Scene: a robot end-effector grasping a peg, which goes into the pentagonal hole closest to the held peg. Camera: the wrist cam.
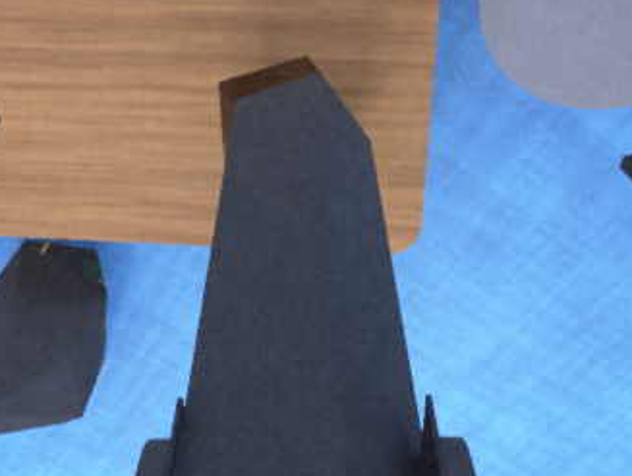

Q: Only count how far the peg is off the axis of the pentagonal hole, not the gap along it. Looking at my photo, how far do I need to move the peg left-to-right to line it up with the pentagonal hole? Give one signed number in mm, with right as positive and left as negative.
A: -3.2 mm
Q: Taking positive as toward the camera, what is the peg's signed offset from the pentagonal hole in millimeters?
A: +1.8 mm
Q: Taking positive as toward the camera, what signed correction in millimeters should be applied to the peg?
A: -1.8 mm
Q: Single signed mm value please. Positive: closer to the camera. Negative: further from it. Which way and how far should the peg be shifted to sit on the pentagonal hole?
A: -1.8
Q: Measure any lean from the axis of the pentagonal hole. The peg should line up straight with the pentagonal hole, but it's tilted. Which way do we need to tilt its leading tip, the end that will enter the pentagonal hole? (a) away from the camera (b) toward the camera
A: b
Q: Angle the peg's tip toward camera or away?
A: toward
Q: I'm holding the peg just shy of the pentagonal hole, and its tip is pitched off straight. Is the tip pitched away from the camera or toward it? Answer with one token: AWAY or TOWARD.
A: AWAY
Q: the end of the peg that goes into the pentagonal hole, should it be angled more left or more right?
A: right
